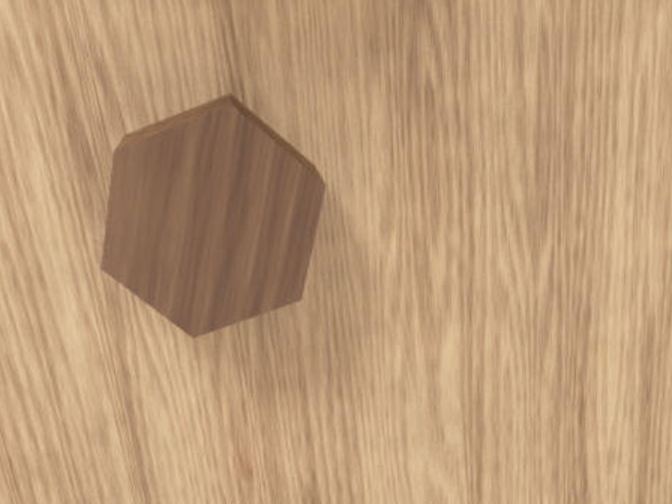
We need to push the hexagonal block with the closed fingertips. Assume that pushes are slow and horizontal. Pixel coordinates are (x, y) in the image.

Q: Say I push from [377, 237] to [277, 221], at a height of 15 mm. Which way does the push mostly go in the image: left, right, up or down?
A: left

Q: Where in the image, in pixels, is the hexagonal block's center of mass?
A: [211, 215]

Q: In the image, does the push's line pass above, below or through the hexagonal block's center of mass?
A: Through it

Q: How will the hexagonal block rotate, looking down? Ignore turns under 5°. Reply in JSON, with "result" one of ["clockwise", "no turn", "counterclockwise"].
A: {"result": "no turn"}
